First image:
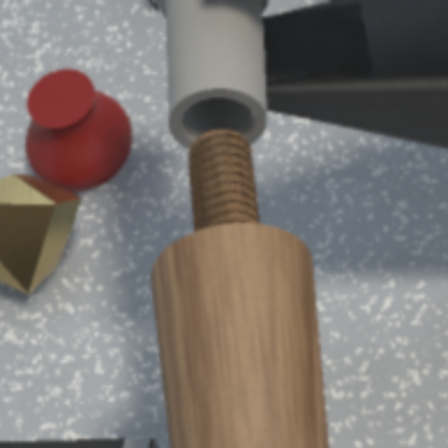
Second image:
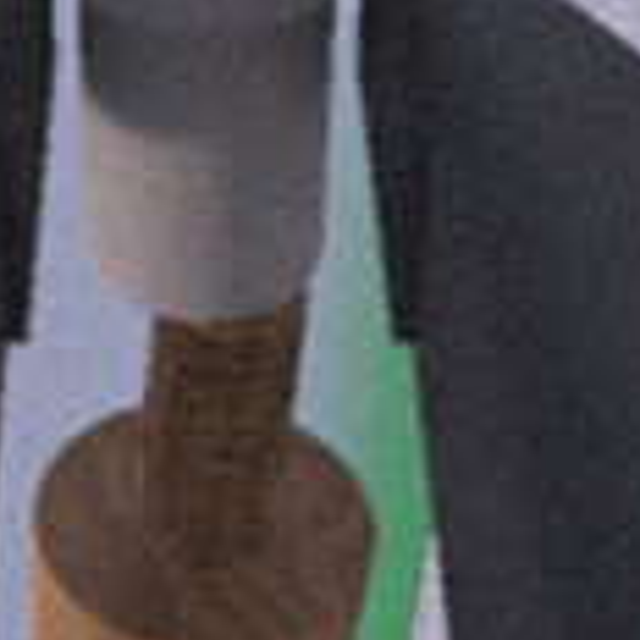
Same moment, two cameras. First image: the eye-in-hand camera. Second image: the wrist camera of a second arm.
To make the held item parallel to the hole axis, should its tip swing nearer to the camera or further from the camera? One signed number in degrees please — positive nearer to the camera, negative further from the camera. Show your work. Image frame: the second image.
Tip at (233, 279)
20 mm back along its center line: (206, 508)
If it were straight, that would be at (229, 496)
The difference has a component of 13.5 px nearer to the camera
At about 11.34 px/mm, that's 13.5 / 11.34 = 1.2 mm
Its rear end leans asin(1.2 / 20) = 3° that way, so its tip points further from the camera
Answer: 3

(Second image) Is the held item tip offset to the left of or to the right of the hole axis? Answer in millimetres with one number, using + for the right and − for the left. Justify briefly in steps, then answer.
Tip at (233, 279), hole at (205, 237)
Gap along the axis ≈ 3.4 mm
Pushed straight in, it lands at (234, 238)
Its miss has a component of 29.2 px to the right
Scale that way ≈ 16.26 px/mm
Offset = 29.2 / 16.26 = 1.8 mm
Answer: 1.8
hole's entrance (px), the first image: (217, 123)
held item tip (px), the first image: (219, 151)
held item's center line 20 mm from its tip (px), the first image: (231, 269)
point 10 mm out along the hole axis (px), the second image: (204, 354)
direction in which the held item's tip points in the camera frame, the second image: [0.08, -0.84, -0.54]
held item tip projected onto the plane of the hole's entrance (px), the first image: (218, 131)
